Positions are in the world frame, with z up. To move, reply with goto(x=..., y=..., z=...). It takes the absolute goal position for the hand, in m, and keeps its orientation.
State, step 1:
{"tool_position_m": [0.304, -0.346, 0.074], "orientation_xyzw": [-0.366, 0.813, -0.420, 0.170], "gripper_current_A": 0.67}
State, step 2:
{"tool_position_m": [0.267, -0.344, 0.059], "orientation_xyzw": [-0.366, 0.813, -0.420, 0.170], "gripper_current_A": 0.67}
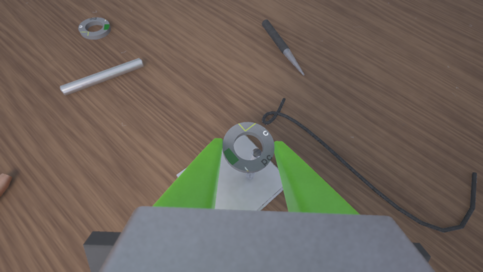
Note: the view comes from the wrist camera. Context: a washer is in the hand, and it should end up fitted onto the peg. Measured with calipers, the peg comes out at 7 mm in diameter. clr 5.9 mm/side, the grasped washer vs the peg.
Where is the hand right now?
[0.267, -0.344, 0.059]
